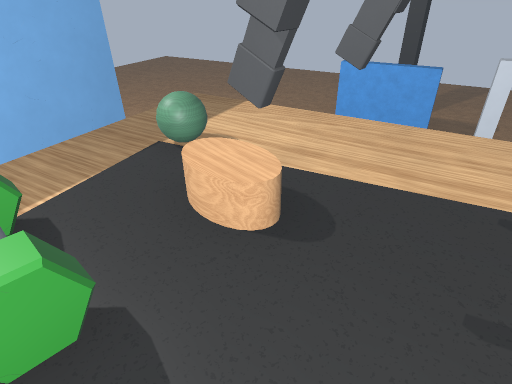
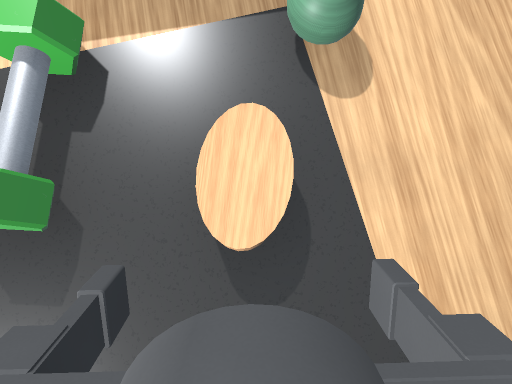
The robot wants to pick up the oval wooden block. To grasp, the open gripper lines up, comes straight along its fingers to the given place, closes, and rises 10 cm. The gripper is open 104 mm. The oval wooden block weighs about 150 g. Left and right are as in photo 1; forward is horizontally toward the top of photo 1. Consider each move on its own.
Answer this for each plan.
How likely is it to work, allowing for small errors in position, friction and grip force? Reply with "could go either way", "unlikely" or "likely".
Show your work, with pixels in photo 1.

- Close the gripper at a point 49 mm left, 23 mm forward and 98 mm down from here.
Open fingertips: (189, 219) and (274, 168)
Their height above the table: 24 mm
Way in: clear.
The fingers overlap it by 28 mm from their tips.
Width at the pads: 65 mm
Once gripped, the pads press on it about 10° from head-on.
Weight: about 150 g
Center of mass: (230, 179)
The pads can hold that.
Answer: likely

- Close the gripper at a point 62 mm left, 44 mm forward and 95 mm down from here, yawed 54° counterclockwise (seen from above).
Open fingertips: (215, 151) and (235, 206)
Their height above the table: 27 mm
Way in: clear.
The fingers overlap it by 24 mm from their tips.
Width at the pads: 96 mm
Once gripped, the pads press on it head-on.
Weight: about 150 g
Center of mass: (230, 179)
The pads can hold that.
Answer: likely

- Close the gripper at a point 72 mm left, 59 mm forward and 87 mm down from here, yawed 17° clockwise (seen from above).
Open fingertips: (158, 175) and (261, 146)
Their height above the table: 35 mm
Way in: clear.
The fingers overlap it by 16 mm from their tips.
Width at the pads: 68 mm
Once gripped, the pads press on it head-on.
Weight: about 150 g
Center of mass: (230, 179)
The pads can hold that.
Answer: likely
